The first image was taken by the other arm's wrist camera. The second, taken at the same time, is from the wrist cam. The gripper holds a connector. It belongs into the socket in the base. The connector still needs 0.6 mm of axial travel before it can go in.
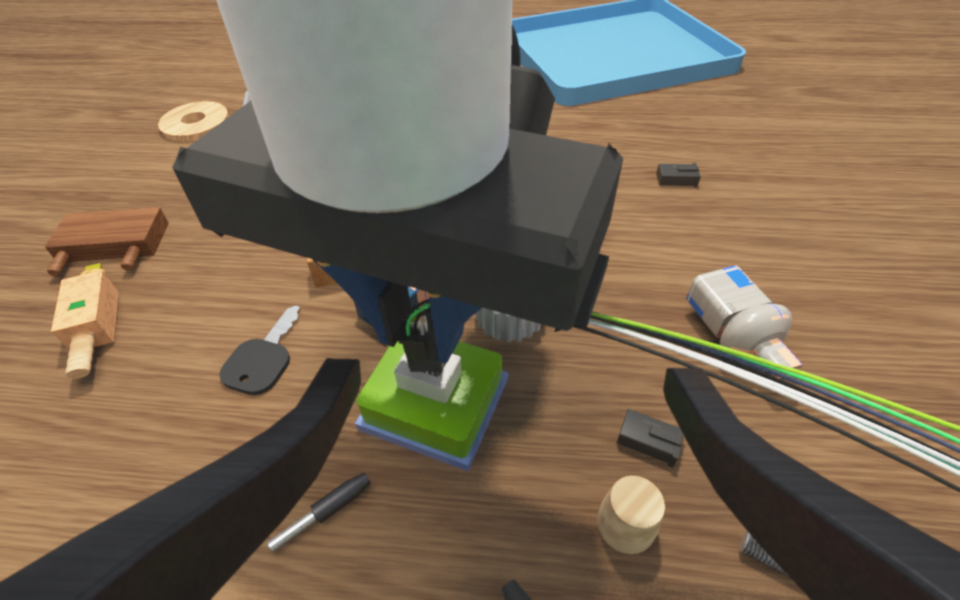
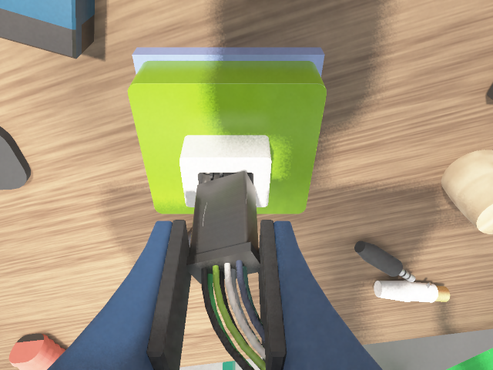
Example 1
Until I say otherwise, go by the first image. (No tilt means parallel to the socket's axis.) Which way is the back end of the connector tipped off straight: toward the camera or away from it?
The back end is tipped toward the camera.
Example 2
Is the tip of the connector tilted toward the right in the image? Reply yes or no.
yes
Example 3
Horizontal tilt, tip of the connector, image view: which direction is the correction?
Left
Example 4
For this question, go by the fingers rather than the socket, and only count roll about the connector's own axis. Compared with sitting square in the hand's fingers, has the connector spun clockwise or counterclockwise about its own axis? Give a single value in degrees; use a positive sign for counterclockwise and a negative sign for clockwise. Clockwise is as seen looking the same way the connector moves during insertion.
22
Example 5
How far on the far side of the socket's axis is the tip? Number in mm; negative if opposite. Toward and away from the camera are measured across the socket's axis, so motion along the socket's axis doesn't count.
-0.1
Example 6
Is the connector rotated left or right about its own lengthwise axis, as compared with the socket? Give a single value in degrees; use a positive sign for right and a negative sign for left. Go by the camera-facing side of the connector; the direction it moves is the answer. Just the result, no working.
22
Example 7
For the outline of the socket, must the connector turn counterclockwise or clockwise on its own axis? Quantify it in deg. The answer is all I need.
clockwise, 22°
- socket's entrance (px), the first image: (427, 364)
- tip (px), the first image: (427, 363)
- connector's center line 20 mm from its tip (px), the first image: (420, 334)
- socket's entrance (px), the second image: (226, 184)
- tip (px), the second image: (226, 187)
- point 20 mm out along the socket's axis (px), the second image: (223, 249)
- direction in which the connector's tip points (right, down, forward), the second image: [-0.01, -0.72, 0.69]
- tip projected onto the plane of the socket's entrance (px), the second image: (226, 185)
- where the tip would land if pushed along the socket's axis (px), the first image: (427, 364)
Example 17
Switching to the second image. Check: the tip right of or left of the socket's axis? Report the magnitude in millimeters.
right, 0.1 mm
